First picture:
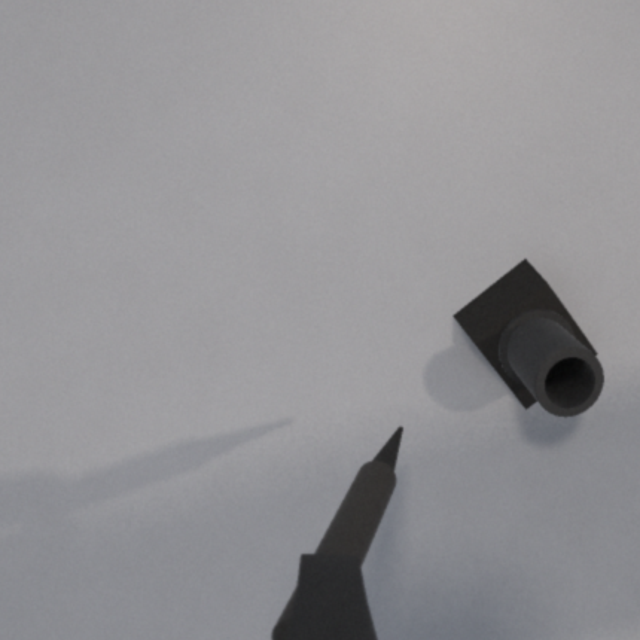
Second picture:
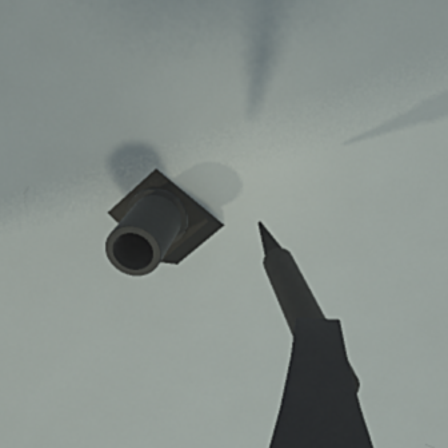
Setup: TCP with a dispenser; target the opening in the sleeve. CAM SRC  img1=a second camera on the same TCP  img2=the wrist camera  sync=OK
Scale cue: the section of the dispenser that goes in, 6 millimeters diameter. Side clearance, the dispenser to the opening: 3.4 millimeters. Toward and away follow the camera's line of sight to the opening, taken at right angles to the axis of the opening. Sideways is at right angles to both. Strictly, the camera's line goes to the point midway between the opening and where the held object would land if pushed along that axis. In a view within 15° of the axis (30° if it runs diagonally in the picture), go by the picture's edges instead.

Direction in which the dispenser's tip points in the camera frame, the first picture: [0.26, -0.40, 0.88]
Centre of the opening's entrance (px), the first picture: (570, 383)
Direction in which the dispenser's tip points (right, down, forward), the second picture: [-0.26, -0.39, 0.88]
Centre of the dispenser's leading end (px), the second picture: (259, 223)
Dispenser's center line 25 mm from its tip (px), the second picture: (276, 258)
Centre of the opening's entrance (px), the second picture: (133, 251)
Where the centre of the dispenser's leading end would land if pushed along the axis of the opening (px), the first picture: (400, 425)
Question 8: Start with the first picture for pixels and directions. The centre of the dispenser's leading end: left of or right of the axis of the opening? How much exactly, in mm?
40 mm left
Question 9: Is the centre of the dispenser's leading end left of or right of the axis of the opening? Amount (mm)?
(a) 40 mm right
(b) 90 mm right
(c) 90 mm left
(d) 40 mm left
d
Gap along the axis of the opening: 2 mm
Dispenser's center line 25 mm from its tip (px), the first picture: (379, 474)
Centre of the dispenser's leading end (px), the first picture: (400, 428)
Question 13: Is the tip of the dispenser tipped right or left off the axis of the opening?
Right
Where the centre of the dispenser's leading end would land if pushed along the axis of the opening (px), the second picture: (260, 220)
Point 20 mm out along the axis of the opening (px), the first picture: (598, 414)
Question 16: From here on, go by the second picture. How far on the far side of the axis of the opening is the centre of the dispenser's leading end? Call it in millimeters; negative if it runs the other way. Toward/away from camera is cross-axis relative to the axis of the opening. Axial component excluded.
-29
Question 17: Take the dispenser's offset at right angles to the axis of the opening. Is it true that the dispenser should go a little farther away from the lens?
Yes
